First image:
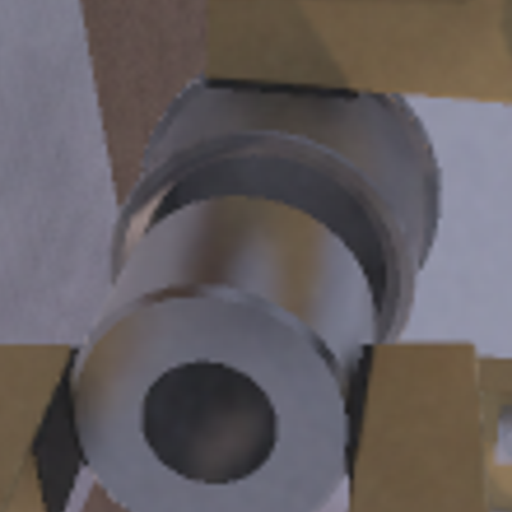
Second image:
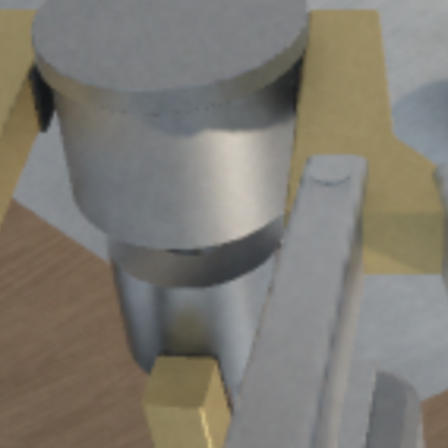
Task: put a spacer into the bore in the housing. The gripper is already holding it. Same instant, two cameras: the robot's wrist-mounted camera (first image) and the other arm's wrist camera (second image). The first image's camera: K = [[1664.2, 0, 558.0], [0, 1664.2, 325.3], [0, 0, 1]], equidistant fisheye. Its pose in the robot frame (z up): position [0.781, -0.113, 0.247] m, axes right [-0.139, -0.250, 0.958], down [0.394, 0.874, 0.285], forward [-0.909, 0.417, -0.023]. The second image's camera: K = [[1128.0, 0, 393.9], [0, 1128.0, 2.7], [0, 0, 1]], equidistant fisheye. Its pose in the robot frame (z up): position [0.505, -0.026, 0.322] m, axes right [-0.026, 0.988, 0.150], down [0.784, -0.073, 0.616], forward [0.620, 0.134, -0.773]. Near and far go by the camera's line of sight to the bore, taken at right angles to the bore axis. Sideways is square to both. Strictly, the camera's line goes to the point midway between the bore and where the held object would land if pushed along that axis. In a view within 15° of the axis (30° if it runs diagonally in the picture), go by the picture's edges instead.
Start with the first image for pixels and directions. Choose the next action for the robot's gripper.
It's lined up and straight, so guide it straight in.
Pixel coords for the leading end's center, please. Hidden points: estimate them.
(244, 318)
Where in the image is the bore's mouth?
(259, 278)
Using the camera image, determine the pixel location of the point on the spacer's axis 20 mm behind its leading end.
(212, 412)
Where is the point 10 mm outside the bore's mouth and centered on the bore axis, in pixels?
(245, 318)
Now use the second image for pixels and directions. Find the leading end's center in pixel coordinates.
(194, 227)
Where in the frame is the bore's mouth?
(187, 173)
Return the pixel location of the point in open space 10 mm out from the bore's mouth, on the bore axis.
(194, 226)
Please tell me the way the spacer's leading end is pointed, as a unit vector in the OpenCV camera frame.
[0.00, -0.87, -0.49]
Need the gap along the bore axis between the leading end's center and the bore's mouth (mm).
10.1 mm
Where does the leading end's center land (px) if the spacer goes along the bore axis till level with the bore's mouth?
(187, 173)
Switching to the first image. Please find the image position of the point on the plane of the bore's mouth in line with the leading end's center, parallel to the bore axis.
(259, 278)
